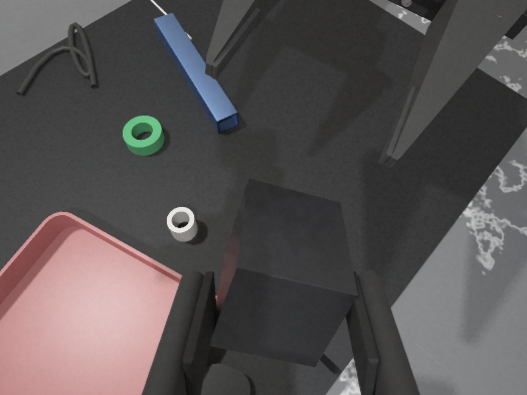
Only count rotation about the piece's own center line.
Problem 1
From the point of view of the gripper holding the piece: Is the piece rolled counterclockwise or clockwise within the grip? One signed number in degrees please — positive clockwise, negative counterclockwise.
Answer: 17

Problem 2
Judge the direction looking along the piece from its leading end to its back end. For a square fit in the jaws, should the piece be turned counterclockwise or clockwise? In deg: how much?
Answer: 17° clockwise

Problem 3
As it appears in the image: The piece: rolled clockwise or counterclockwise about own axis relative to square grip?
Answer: clockwise
